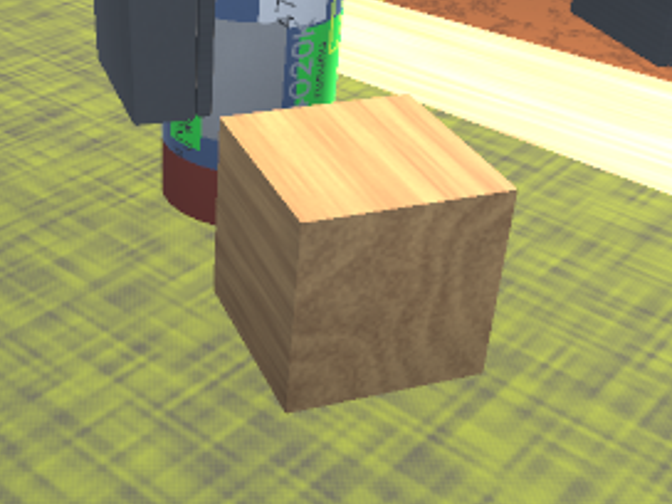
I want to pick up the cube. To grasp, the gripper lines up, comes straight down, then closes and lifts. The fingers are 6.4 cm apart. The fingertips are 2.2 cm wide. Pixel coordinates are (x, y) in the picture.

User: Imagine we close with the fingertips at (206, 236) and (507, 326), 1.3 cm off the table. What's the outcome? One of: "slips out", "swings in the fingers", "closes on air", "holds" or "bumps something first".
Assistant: holds
